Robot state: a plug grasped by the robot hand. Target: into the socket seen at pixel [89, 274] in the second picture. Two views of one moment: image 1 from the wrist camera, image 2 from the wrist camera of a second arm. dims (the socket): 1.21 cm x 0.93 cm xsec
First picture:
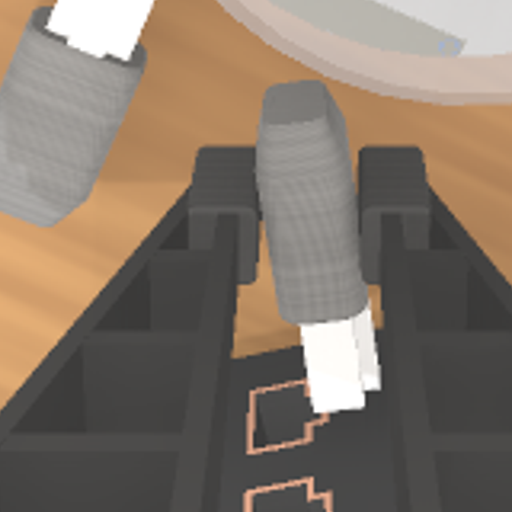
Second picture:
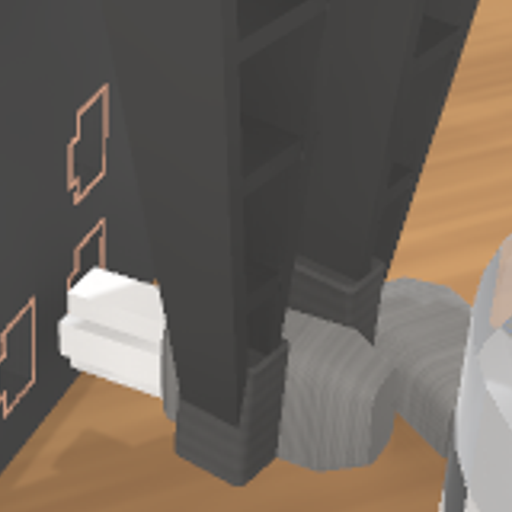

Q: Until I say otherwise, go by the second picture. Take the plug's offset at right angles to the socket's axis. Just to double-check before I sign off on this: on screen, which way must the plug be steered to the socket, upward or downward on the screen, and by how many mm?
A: Upward, 5.6 mm
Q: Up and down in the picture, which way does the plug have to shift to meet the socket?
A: Up
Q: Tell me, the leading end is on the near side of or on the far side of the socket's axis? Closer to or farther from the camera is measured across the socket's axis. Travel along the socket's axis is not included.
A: near side
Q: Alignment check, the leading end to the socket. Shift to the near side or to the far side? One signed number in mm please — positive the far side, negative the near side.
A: 6.7
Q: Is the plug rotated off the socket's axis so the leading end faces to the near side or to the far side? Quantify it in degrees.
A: far side, 5.6 degrees
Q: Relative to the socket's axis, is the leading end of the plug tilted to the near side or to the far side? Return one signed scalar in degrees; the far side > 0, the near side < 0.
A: 5.6
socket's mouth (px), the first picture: [279, 415]
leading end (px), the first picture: [338, 382]
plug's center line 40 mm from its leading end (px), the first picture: [296, 115]
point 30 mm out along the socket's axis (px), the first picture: [227, 218]
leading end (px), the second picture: [81, 316]
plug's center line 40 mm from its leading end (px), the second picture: [368, 411]
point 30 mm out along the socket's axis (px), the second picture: [301, 338]
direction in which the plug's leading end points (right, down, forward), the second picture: [-0.84, -0.25, 0.48]
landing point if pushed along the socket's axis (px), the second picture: [59, 309]
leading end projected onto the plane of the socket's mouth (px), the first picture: [343, 402]
